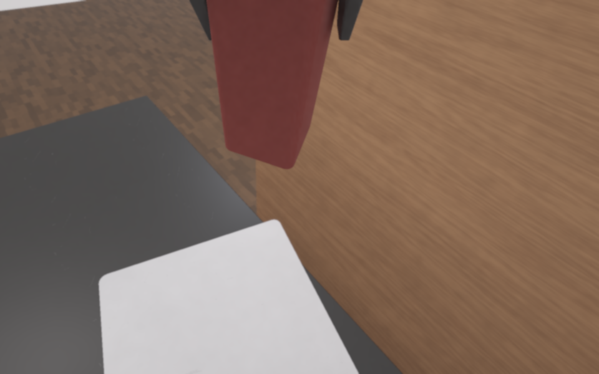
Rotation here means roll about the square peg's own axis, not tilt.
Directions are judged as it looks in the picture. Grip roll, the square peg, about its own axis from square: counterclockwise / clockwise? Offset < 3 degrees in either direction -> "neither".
Clockwise
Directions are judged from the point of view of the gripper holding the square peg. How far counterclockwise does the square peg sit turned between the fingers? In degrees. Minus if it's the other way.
-18
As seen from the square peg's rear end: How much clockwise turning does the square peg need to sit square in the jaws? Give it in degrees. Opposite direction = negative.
-18
